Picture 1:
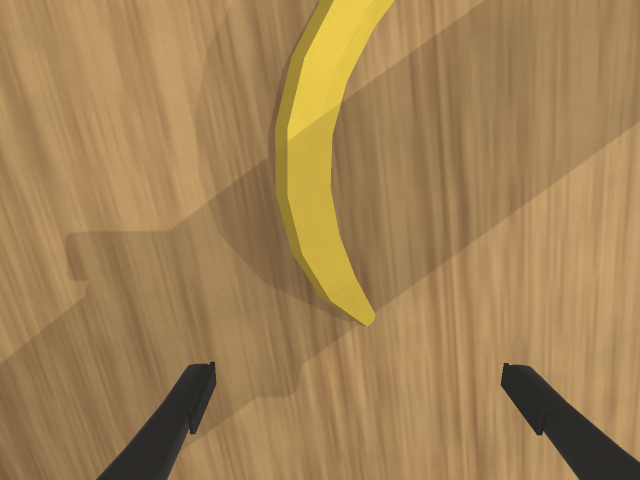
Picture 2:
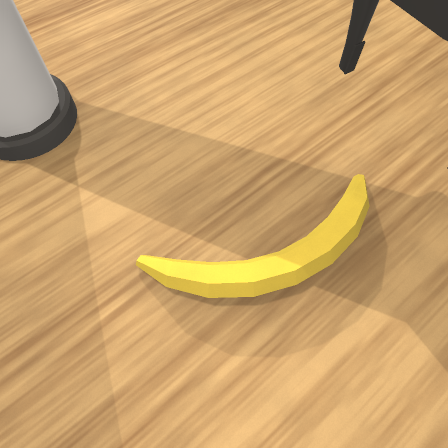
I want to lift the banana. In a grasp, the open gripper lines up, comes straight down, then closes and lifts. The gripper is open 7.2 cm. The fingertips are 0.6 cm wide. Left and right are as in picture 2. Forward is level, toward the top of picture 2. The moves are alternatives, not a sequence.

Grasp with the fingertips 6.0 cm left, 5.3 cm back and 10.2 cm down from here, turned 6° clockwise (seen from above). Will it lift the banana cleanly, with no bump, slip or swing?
Yes.

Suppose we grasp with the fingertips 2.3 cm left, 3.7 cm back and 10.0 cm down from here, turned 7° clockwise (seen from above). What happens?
It's held firmly, and lifts cleanly.

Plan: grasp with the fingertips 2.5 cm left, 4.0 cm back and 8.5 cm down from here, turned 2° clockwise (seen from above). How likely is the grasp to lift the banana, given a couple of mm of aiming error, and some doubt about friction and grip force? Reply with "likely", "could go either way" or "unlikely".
could go either way

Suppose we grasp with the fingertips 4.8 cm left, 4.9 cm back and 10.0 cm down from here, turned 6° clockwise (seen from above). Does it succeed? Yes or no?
Yes

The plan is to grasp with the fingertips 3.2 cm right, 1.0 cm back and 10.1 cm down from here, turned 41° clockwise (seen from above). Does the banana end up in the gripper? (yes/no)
no

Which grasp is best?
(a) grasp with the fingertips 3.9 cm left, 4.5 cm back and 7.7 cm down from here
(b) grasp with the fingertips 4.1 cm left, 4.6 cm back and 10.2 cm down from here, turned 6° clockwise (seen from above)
(b)
